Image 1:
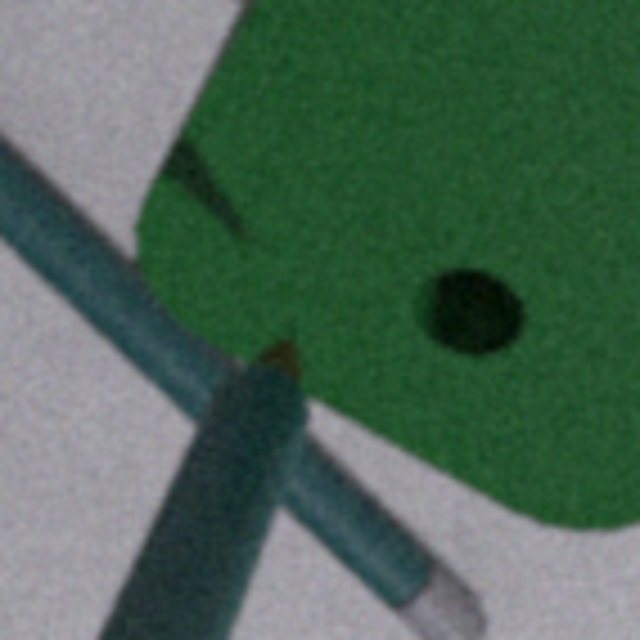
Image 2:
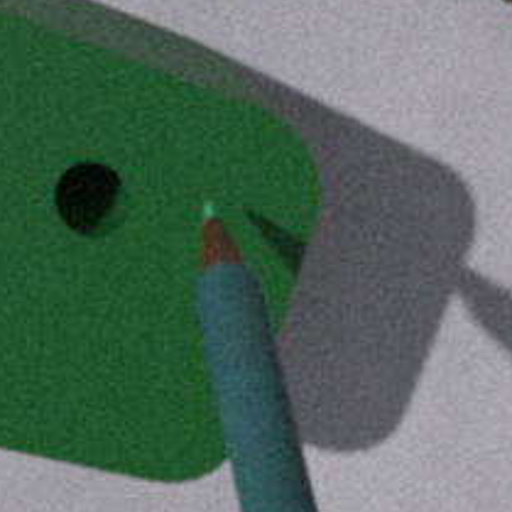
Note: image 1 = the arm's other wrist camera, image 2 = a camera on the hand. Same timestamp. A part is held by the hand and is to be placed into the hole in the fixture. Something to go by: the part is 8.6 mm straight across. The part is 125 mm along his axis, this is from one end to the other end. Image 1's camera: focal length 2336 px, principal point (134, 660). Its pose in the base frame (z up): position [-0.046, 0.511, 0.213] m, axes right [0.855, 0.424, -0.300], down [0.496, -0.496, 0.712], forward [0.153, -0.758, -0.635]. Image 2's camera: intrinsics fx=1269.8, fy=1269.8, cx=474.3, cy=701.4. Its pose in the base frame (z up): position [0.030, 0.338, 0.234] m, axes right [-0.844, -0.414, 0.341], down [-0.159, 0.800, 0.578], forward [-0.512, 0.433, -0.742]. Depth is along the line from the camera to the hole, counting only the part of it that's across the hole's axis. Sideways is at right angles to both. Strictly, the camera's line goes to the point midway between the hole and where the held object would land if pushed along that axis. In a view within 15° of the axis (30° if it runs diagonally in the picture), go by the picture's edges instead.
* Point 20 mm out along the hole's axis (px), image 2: (111, 246)
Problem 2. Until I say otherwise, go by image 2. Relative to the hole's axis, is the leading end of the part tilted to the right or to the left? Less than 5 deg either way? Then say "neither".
Right
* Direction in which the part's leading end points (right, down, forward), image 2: [-0.25, -0.81, 0.53]
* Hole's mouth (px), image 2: (93, 200)
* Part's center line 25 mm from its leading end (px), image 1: (246, 443)
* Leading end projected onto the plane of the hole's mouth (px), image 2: (199, 188)
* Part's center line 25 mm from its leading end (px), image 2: (236, 323)
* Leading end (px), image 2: (208, 202)
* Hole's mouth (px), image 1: (470, 313)
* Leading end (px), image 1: (293, 332)
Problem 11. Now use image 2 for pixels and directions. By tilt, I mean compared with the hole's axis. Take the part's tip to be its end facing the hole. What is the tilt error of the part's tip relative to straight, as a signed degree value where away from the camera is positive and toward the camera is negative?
-16°
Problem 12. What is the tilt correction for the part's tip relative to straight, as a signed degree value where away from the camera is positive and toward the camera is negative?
+16°
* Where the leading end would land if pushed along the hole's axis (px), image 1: (313, 283)
